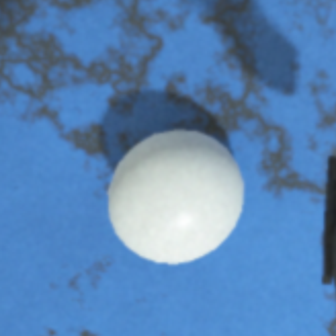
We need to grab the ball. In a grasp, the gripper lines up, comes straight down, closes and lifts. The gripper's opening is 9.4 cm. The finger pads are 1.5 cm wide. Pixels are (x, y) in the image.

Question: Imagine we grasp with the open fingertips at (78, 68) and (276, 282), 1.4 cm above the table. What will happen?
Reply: It's held firmly, and lifts cleanly.
